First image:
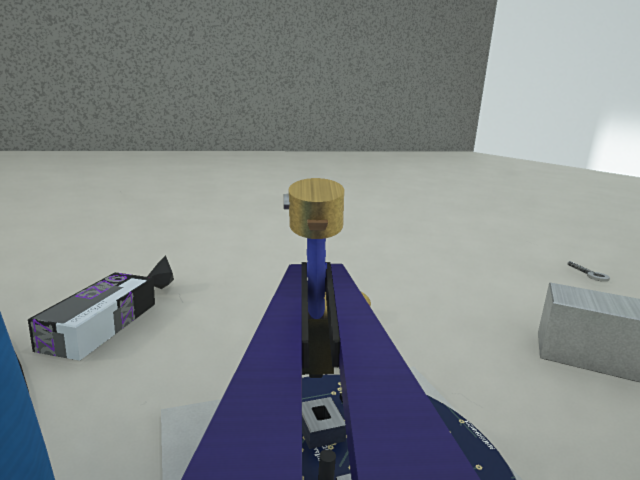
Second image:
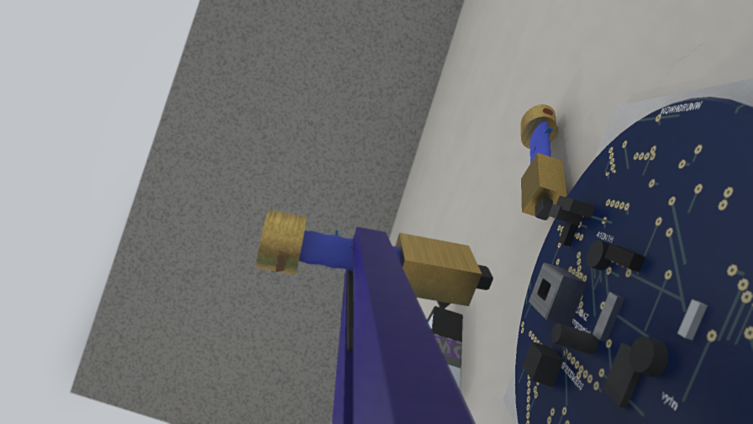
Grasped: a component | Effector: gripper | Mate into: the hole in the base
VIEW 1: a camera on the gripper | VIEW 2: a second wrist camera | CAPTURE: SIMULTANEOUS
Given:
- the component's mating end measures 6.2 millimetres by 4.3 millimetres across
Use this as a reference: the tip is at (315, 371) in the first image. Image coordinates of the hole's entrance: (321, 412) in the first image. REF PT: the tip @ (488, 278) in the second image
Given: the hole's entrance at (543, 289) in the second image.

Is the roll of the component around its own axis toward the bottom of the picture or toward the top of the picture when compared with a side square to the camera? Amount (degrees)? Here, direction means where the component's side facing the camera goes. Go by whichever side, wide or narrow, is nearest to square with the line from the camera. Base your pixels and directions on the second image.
Down, 31°

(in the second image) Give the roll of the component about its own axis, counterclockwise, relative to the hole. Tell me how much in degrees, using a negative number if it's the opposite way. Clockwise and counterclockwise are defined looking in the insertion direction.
-17

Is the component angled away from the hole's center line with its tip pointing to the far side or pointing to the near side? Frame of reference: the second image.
Far side

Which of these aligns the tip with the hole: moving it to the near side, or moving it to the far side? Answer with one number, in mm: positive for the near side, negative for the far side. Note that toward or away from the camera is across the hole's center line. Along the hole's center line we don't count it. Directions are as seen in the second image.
2

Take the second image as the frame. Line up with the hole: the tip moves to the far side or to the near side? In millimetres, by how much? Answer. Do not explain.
Near side, 2 mm

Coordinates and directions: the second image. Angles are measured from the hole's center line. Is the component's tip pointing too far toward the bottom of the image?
No

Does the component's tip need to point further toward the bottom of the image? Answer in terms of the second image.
Yes

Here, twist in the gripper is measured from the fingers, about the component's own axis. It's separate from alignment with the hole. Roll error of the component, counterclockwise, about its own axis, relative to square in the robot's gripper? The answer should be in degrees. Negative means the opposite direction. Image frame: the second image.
0
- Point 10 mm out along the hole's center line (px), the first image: (323, 386)
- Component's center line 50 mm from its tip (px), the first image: (316, 231)
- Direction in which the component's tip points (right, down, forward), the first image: [-0.01, 0.89, 0.45]
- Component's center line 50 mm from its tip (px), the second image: (309, 246)
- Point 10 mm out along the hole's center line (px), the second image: (509, 278)
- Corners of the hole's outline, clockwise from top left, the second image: (542, 277), (551, 284), (545, 301), (536, 294)
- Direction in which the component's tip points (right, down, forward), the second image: [0.97, 0.19, 0.14]
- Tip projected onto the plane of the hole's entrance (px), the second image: (538, 294)
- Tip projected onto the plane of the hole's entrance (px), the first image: (313, 410)

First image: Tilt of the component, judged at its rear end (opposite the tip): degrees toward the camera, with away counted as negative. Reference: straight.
9°

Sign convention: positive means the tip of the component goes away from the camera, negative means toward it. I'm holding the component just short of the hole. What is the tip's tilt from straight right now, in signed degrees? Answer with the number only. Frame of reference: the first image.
9
